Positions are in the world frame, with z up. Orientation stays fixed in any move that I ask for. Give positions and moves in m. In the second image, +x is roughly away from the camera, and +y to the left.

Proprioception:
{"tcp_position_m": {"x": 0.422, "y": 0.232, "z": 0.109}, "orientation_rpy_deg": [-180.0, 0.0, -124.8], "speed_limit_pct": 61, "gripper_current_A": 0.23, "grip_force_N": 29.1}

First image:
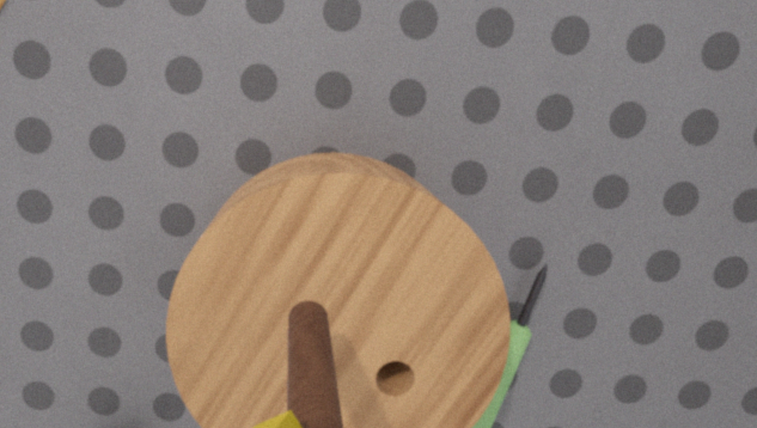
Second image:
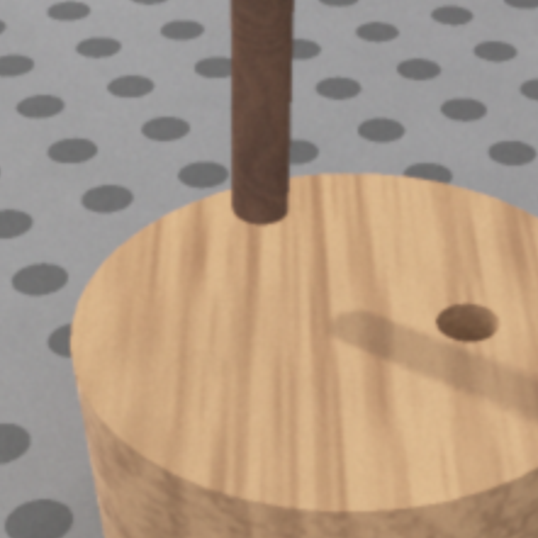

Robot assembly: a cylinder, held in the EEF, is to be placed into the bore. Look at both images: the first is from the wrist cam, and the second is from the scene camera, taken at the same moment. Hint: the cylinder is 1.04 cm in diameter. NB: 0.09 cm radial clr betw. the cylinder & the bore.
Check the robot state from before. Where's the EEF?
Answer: {"x": 0.422, "y": 0.232, "z": 0.109}
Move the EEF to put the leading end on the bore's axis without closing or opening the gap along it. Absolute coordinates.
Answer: {"x": 0.409, "y": 0.194, "z": 0.109}
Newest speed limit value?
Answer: 61%
